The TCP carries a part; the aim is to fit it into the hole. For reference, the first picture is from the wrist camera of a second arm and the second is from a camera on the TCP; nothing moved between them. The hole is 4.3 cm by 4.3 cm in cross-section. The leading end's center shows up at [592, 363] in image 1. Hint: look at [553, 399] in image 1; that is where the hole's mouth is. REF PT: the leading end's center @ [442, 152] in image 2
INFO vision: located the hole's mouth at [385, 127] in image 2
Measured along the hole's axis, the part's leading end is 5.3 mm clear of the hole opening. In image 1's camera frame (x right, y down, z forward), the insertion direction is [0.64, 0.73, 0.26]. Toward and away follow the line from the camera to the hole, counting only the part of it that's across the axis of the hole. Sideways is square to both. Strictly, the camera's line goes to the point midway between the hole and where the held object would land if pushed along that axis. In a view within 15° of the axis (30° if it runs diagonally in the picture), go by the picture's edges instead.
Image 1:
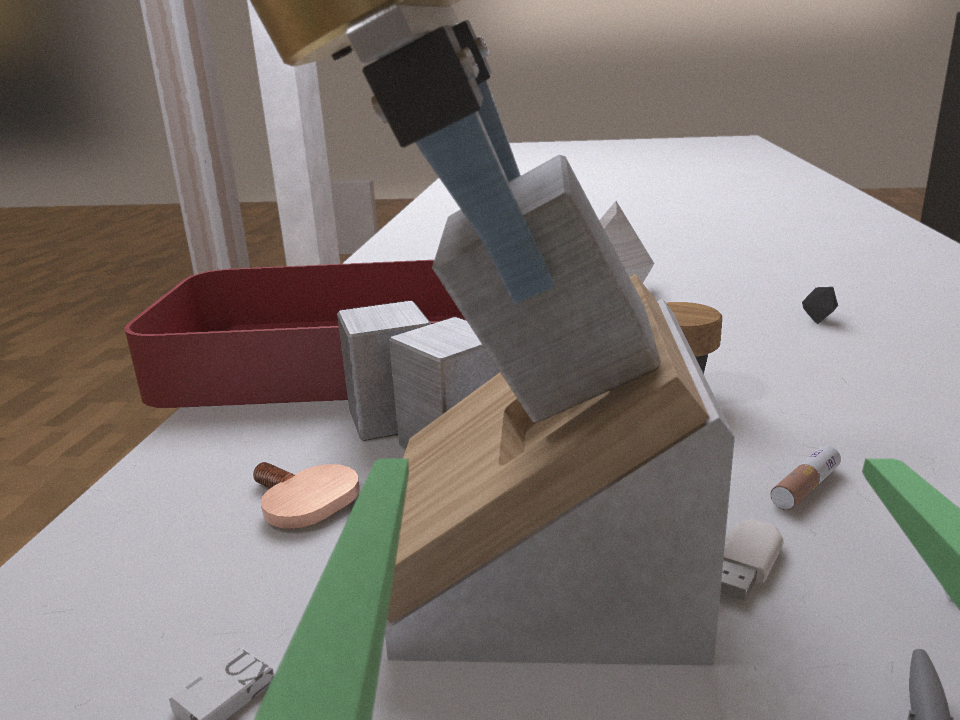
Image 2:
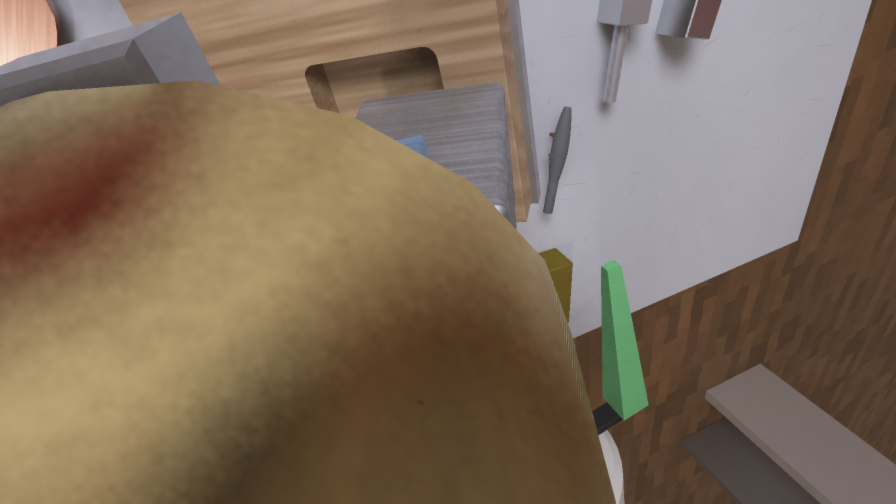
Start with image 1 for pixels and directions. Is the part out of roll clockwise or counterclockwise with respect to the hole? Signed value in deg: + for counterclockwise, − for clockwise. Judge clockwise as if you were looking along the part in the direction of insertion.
-3

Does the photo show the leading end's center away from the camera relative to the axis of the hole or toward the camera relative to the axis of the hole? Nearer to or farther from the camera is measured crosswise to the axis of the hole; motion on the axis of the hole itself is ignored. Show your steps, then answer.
Image 1: leading end at [592, 363], hole at [553, 399]
Image 2: leading end at [442, 152], hole at [385, 127]
Let g be the gap along the axis, d the offset away from image 1's camera, and s the offset to the right in image 1
s ≈ 16.3 mm
In image 1 it looks 0.7 mm out along the axis: 0.94 g + 0.34 d - 0.01 s = 0.7
In image 2 it looks 17.5 mm across the axis (right is positive): -0.92 d + 0.4 s = 17.5
Solving: g = 5.2 mm, d = -11.9 mm
Final answer: Toward

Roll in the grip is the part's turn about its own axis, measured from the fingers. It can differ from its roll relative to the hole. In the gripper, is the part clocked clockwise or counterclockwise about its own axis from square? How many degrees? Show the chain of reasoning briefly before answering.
Across its leading end, its midline runs from [536, 389] to [650, 336]
Square in the fingers, that would run from [537, 391] to [649, 335]
So it's rolled about 3° clockwise
Final answer: Clockwise, 3°

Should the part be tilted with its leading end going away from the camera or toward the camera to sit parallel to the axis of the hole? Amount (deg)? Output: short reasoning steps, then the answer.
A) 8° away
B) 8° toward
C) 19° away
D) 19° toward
If it were straight, the part would be seen about 70° from end-on
It's seen about 62° from end-on
Its back end leans 70 - 62 = 8° toward the camera, so its leading end points away from the camera
Final answer: B

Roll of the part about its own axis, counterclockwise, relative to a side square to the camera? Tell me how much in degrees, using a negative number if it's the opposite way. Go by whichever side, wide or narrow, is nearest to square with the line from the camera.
-11

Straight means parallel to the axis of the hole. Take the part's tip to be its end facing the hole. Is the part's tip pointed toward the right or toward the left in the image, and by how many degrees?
Toward the left, 8°

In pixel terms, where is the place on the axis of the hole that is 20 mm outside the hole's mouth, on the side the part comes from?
[514, 353]

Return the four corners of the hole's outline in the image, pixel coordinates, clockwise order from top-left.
[504, 407], [603, 336], [614, 389], [497, 469]

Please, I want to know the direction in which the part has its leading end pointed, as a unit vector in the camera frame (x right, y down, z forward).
[0.50, 0.77, 0.40]

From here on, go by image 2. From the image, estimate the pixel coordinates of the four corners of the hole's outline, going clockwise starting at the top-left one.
[301, 66], [434, 44], [464, 183], [348, 190]

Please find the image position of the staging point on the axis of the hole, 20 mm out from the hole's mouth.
[360, 156]

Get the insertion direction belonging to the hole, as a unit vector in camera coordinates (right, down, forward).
[0.25, -0.61, 0.75]

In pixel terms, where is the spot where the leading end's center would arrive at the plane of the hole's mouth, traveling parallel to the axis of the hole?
[447, 145]

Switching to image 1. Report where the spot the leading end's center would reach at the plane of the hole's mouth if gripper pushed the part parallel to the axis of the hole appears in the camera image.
[602, 376]

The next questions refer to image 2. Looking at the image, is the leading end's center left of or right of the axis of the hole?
Right

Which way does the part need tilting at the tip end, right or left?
Right

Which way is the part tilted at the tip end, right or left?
Left
